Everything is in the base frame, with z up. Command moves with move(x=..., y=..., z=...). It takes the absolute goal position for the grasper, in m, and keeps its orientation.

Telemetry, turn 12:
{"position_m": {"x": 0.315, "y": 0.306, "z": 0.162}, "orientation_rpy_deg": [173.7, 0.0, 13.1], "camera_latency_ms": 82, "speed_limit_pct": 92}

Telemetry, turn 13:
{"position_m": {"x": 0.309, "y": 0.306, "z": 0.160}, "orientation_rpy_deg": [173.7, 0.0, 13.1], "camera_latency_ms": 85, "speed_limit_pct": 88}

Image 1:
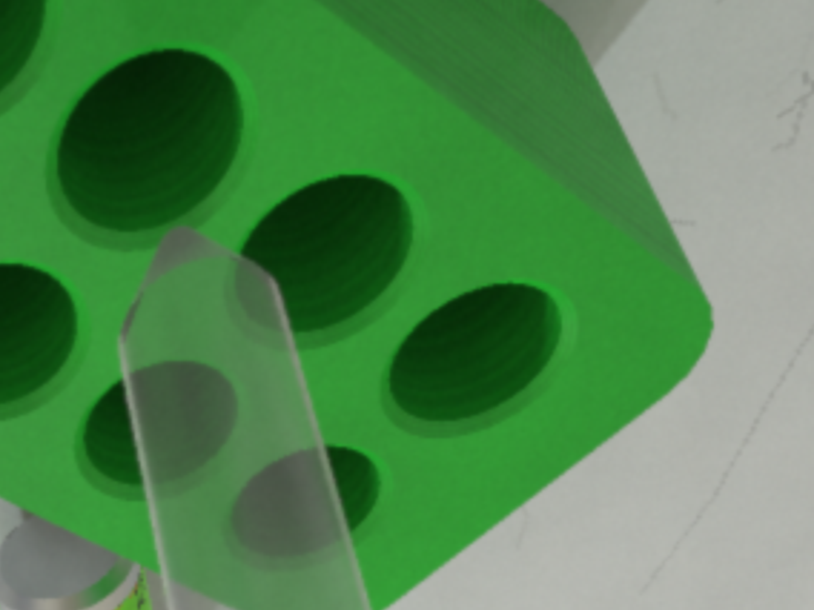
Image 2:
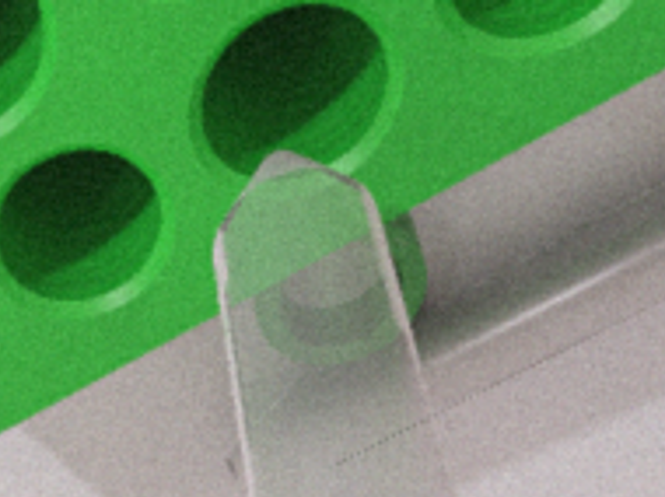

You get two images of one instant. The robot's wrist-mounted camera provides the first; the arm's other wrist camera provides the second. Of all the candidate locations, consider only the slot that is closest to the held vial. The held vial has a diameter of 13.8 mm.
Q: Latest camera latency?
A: 85 ms

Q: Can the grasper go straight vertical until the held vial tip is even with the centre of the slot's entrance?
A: move(x=0.309, y=0.306, z=0.149)

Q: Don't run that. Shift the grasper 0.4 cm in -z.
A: move(x=0.309, y=0.306, z=0.156)

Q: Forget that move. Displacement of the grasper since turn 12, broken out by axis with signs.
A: {"x": -0.006, "y": 0.000, "z": -0.002}
